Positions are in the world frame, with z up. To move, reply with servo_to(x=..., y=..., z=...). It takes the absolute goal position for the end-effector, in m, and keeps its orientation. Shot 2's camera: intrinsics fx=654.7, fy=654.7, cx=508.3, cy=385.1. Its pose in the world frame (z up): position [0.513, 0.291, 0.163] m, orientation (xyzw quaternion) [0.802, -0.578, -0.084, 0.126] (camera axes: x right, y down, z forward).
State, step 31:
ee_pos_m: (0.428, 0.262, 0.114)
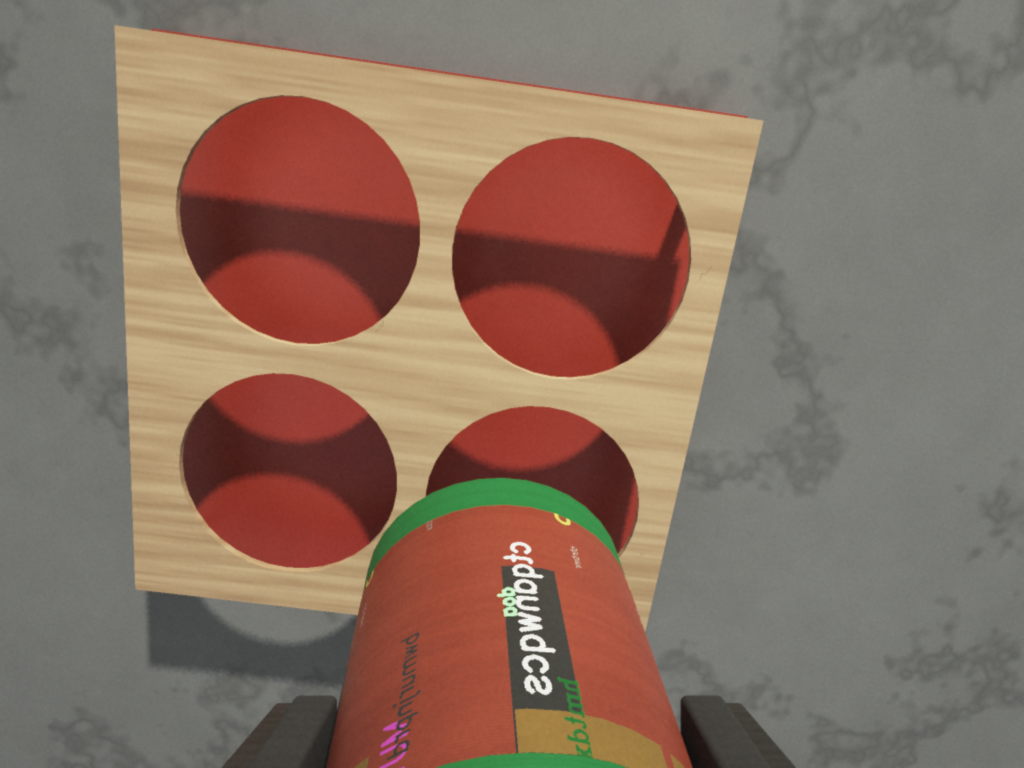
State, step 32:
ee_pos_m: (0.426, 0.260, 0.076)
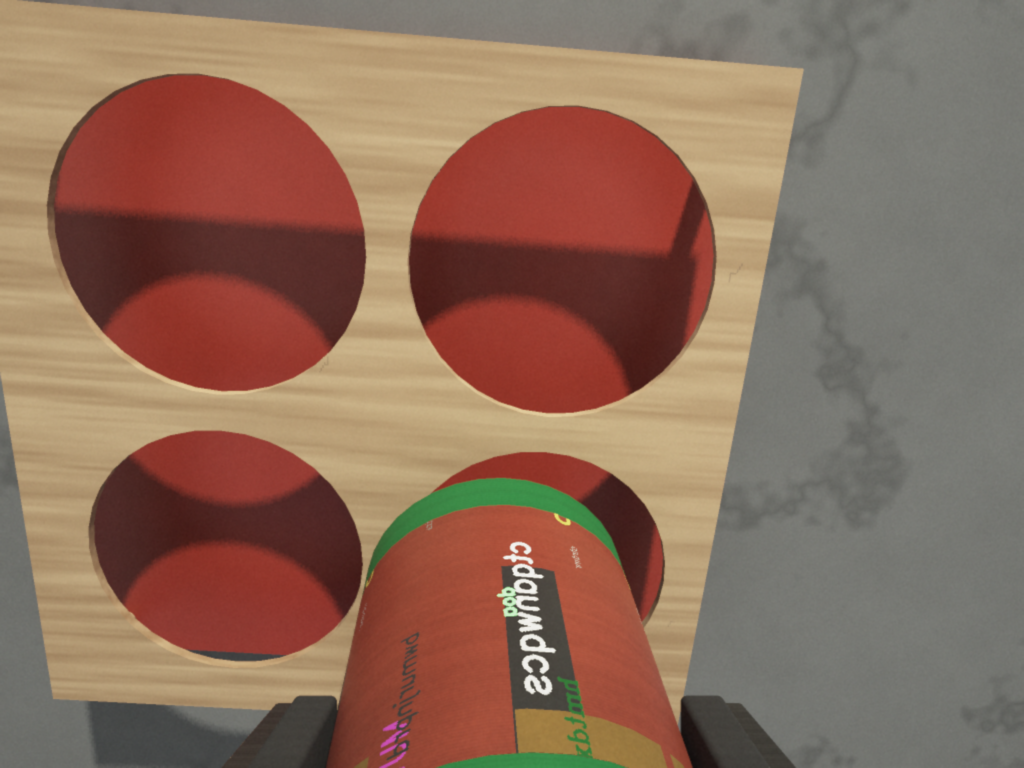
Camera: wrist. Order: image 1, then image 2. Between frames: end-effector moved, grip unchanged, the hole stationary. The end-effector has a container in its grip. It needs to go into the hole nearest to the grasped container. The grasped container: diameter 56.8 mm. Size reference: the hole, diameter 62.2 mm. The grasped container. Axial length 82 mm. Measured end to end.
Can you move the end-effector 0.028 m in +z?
servo_to(x=0.426, y=0.260, z=0.104)
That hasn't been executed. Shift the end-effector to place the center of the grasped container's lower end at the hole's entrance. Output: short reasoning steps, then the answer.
Now at (0.426, 0.260, 0.076)
Move by (0.002, -0.008, -0.004)
x: 0.426 + 0.002 = 0.428
y: 0.260 - 0.008 = 0.252
z: 0.076 - 0.004 = 0.072
So: servo_to(x=0.428, y=0.252, z=0.072)
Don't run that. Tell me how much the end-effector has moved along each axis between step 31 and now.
(-0.002, -0.002, -0.038)
